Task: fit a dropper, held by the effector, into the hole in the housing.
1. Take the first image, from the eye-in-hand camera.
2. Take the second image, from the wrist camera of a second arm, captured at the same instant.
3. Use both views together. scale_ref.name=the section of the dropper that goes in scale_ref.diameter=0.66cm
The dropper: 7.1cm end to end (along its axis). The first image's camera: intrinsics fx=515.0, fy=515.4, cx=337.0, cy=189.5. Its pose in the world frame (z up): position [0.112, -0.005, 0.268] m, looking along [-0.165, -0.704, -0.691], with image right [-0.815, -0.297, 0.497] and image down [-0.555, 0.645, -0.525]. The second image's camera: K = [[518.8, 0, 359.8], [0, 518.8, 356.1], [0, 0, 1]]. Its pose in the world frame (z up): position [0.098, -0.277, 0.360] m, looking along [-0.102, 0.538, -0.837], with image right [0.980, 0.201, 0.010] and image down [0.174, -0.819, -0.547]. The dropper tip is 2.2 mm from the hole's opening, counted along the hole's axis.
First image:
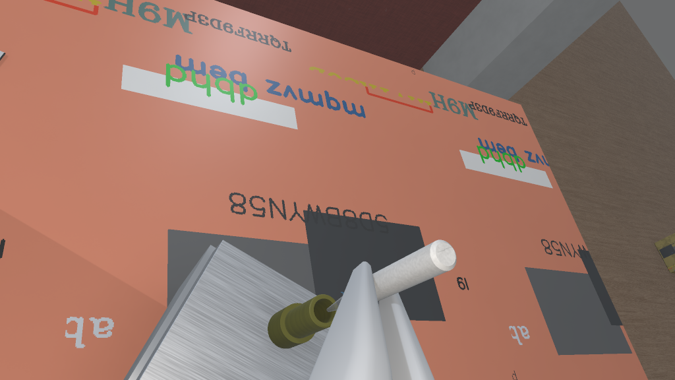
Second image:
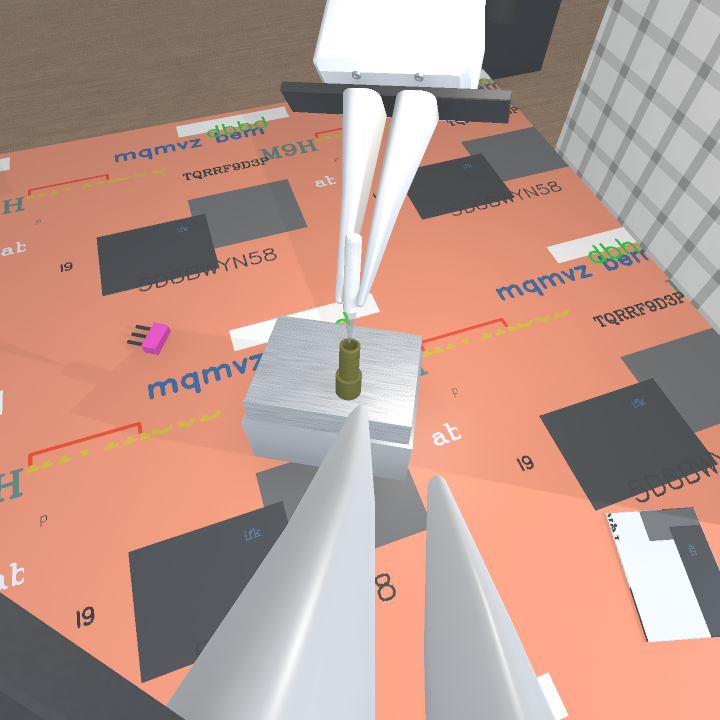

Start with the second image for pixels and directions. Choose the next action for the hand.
It's lined up and straight, so slide it straight in.
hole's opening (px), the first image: (324, 310)
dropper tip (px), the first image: (328, 310)
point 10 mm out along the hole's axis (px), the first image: (336, 304)
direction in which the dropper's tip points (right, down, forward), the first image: [-0.43, 0.39, 0.81]
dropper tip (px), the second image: (349, 342)
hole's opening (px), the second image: (349, 345)
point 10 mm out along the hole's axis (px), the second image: (350, 332)
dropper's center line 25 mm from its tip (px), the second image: (350, 309)
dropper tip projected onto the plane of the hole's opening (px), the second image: (349, 344)
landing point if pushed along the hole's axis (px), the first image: (325, 311)
